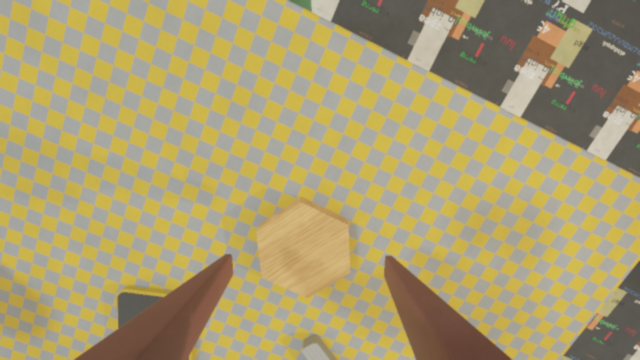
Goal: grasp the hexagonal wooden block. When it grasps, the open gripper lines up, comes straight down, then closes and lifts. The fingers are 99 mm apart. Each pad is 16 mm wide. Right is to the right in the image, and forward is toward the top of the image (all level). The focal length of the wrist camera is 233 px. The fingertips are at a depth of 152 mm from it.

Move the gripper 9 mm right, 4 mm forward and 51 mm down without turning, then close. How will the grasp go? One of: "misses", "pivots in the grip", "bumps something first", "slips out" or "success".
bumps something first

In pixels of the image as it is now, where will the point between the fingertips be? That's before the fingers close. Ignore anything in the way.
[322, 227]

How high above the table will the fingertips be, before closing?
10 mm

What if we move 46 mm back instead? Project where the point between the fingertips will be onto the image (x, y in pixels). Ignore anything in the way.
[309, 325]

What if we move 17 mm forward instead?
[308, 240]

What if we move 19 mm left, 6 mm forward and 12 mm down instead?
[282, 246]

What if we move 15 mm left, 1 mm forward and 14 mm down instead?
[288, 252]

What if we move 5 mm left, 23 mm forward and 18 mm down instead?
[303, 220]

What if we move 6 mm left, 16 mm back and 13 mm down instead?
[301, 275]

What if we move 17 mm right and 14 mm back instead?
[333, 284]
